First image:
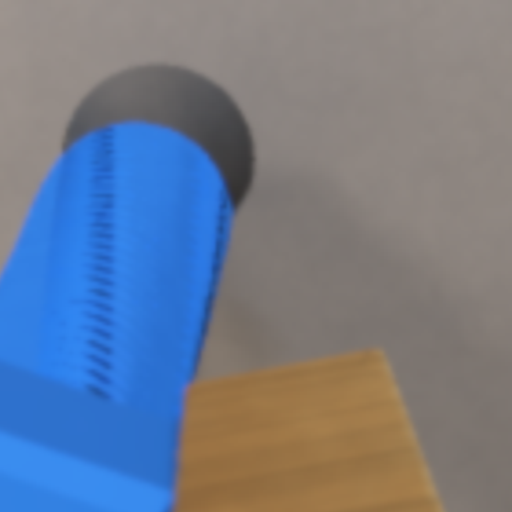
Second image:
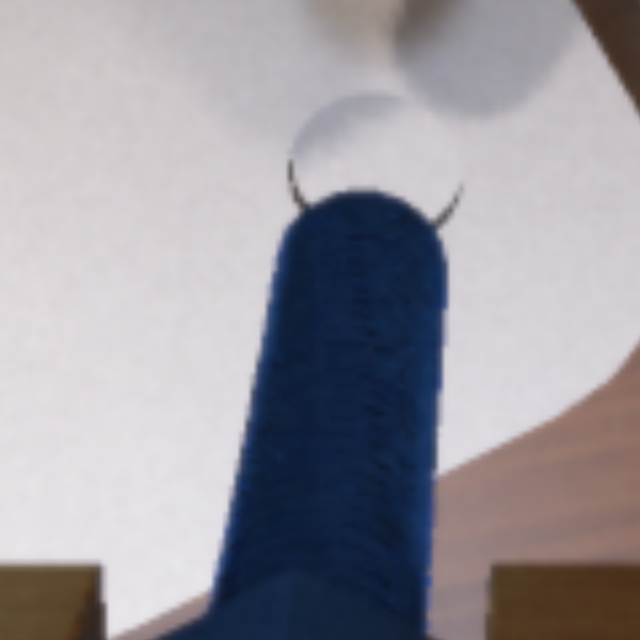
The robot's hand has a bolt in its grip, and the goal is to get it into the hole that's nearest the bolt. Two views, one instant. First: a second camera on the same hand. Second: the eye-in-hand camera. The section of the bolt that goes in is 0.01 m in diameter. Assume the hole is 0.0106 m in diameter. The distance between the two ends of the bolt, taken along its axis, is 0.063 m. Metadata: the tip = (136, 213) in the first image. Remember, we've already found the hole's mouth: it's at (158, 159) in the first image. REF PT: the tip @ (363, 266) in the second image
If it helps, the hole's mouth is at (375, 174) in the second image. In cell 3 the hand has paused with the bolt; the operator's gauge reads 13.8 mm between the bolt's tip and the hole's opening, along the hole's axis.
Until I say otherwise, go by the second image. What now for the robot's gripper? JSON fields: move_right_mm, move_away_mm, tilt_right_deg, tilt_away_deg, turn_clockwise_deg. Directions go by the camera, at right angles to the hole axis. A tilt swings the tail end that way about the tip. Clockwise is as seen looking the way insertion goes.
{"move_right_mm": -0.1, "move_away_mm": -0.1, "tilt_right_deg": -1, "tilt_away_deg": 2, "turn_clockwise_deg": 0}
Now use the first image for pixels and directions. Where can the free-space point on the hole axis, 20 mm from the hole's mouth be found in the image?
(129, 241)
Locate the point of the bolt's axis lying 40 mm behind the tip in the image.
(51, 456)
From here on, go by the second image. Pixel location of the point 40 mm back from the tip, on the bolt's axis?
(320, 596)
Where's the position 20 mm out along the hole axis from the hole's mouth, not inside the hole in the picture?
(353, 309)
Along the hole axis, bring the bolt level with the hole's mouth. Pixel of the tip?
(377, 175)
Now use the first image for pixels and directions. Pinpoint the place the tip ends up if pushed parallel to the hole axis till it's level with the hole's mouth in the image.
(155, 157)
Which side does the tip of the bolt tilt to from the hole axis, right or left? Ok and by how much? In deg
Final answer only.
Right, 1°
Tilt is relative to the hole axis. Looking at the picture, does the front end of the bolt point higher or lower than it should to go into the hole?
higher
